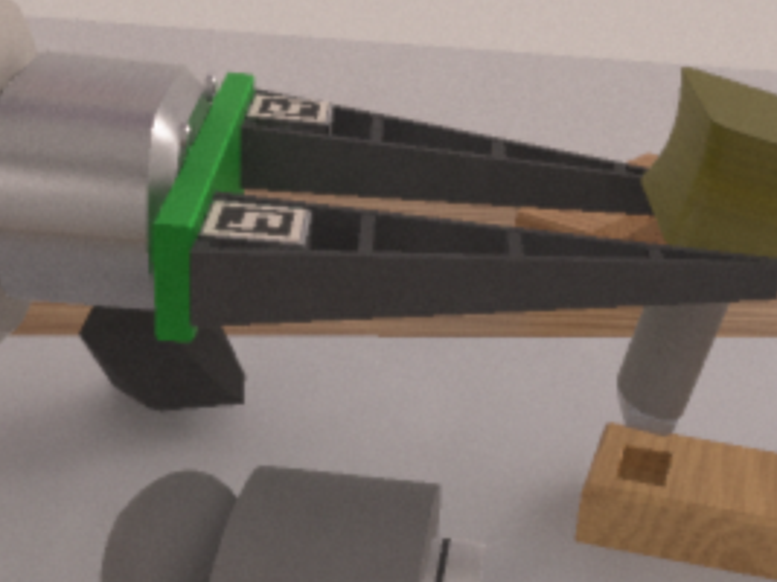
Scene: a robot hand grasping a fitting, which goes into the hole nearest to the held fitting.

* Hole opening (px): (644, 464)
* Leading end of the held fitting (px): (641, 416)
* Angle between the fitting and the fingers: 100.8 degrees
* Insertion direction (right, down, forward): [-0.11, 0.85, 0.52]
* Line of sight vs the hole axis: 62.3 degrees
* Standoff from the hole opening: 12 mm
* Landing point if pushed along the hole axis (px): (633, 464)
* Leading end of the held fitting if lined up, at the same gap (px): (651, 417)

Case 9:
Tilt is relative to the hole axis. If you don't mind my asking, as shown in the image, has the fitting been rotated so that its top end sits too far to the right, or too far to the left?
Its top end sits 11.7° too far to the right.

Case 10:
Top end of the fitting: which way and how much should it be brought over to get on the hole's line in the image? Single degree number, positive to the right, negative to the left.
-11.7°

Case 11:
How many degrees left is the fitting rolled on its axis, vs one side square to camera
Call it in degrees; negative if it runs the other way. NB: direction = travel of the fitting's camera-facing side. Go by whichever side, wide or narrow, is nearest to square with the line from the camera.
-17.3

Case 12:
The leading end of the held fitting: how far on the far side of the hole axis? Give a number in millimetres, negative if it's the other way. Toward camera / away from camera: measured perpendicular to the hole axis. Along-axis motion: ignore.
0

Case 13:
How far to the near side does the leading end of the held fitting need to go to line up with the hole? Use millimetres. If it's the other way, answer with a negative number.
0

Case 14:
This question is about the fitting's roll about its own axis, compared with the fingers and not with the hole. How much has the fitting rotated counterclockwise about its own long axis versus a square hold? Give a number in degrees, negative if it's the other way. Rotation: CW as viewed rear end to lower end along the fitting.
0.1

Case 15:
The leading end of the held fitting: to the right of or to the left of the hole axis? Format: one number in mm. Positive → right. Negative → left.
-2

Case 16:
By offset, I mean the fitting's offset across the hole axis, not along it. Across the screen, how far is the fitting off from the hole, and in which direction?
2 mm to the left

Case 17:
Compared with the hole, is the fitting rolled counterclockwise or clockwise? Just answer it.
Counterclockwise

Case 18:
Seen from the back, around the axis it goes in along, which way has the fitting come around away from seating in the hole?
Counterclockwise
